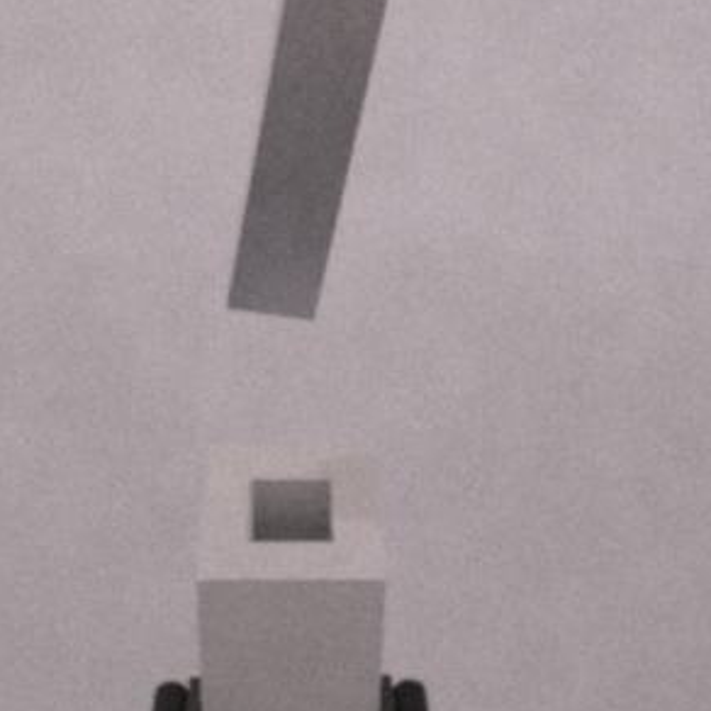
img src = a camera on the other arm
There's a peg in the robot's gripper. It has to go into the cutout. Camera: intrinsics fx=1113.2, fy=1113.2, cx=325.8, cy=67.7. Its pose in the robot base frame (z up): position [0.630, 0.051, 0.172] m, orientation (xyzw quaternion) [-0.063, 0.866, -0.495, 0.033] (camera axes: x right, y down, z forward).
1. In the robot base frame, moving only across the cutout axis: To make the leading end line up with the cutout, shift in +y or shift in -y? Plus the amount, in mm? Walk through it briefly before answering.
Move right ≈ 1.9 mm, along [-0.98, -0.17, -0.02]
Move away from the camera ≈ 0.1 mm, along [0.17, -0.98, -0.11]
y: 1.9 × -0.17 + 0.1 × -0.98 = -0.4 mm
Final answer: 0.4 mm -y
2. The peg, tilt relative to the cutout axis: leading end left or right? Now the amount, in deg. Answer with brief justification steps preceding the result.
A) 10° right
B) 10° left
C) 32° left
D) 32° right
Leading end at (271, 288)
20 mm back along its center line: (313, 85)
If it were straight, that would be at (270, 81)
The difference has a component of 43.0 px right
At about 12.39 px/mm, that's 43.0 / 12.39 = 3.5 mm
Its tail end leans asin(3.5 / 20) = 10° that way, so its leading end points left
Final answer: B
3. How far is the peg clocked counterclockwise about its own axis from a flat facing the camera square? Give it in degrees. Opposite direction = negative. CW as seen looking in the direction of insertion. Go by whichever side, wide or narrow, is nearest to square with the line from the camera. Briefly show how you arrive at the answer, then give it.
Across its leading end, its midline runs from (228, 282) to (313, 294)
Square to the camera, that would run from (229, 279) to (313, 297)
So it's rolled about 6° counterclockwise
Final answer: 6
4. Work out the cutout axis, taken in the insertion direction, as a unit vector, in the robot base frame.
[0.00, 0.11, -0.99]
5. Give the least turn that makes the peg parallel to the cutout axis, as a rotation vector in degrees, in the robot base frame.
[-2, 10, 1]
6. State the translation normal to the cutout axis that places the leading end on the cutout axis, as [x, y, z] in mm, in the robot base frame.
[-1.9, -0.4, 0.0]
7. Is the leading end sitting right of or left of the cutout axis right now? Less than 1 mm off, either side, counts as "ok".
left
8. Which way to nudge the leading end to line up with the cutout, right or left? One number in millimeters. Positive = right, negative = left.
1.9
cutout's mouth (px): (291, 506)
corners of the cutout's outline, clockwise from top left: (253, 477), (331, 476), (333, 538), (249, 539)
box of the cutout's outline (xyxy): [249, 476, 333, 539]
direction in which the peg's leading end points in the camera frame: [-0.19, 0.90, 0.39]
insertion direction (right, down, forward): [-0.02, 0.91, 0.41]
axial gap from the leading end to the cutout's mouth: 25.6 mm
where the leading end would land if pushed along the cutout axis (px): (271, 507)
